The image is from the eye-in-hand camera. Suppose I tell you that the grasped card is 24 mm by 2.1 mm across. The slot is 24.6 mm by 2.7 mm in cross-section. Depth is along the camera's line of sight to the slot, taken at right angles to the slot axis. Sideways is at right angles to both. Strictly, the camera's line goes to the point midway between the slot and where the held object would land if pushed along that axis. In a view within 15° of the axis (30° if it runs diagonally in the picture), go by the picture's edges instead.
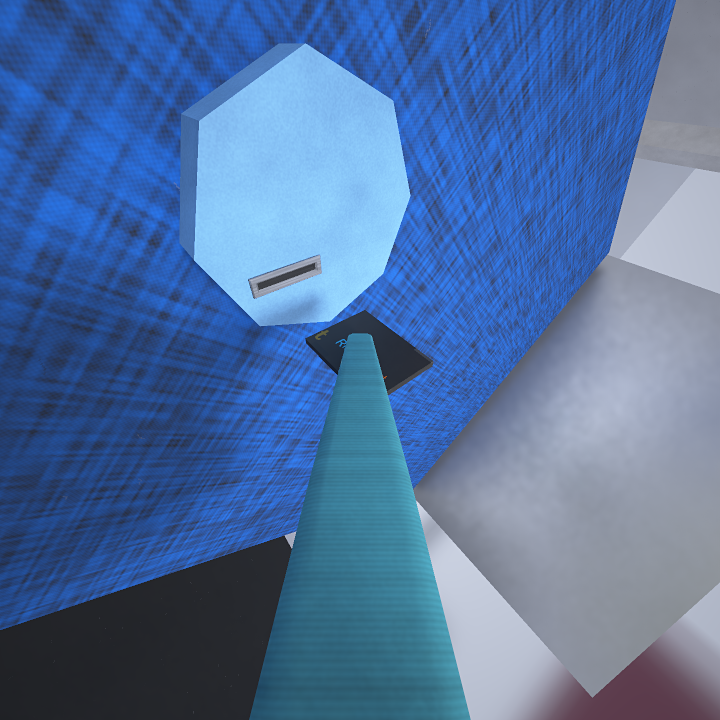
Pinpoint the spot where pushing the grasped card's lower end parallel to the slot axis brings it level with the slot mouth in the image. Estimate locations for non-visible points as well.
(289,285)
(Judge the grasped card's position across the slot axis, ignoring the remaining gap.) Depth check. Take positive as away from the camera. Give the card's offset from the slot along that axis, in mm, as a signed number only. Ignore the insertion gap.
+2.5
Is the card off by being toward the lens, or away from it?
Away from the lens, 2.5 mm.
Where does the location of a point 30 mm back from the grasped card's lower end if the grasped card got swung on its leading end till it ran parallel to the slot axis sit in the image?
(398,379)
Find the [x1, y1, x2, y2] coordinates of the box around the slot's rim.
[258, 263, 316, 291]
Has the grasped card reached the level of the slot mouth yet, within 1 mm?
No
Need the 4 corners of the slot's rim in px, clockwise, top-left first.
(258,284), (315,263), (316,269), (259,291)
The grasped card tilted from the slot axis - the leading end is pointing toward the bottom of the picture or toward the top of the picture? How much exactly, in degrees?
Up, 0.1 degrees
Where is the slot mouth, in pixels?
(288,276)
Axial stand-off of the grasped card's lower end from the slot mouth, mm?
31.7 mm
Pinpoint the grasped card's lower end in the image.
(336,325)
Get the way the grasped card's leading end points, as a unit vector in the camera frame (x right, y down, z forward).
[-0.62, -0.56, 0.55]
